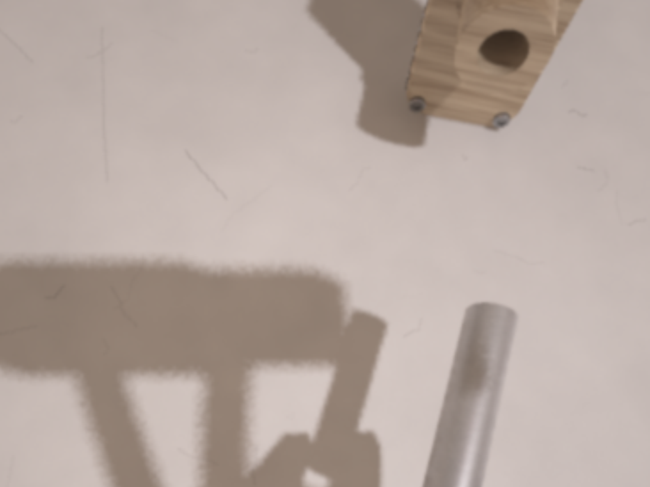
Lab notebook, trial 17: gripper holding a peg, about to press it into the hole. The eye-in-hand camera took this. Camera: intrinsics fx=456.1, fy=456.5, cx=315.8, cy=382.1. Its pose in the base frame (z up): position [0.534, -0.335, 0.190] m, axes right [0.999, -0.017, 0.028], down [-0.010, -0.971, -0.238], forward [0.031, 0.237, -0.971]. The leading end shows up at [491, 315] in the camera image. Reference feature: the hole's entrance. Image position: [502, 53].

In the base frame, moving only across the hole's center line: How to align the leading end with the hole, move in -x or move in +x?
-x
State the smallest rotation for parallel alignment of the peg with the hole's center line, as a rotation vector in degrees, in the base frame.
[0, 0, 6]
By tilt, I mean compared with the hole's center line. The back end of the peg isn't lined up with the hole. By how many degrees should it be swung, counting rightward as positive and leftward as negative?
+6°
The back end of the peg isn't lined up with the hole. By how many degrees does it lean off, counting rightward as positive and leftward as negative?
-6°
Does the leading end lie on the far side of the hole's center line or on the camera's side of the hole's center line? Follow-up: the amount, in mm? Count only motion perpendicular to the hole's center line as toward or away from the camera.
Far side, 2.0 mm
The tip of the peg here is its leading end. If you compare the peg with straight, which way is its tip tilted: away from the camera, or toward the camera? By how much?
Away from the camera, 2 degrees
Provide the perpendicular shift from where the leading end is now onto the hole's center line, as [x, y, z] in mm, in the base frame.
[-5.0, 1.1, 0.4]
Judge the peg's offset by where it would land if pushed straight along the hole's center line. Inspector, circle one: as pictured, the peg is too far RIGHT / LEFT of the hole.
Right
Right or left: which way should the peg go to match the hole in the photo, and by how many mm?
Left, 4.7 mm
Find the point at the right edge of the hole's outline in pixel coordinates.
[529, 50]
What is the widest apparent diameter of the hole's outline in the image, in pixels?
56 px
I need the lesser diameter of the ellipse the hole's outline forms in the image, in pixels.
43 px
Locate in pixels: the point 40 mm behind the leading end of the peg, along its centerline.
[454, 475]
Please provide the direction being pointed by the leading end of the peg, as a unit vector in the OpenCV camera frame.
[0.29, -0.93, 0.24]
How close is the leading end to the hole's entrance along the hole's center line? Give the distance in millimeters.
79.6 mm
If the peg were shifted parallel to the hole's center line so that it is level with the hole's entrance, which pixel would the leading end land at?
[519, 58]
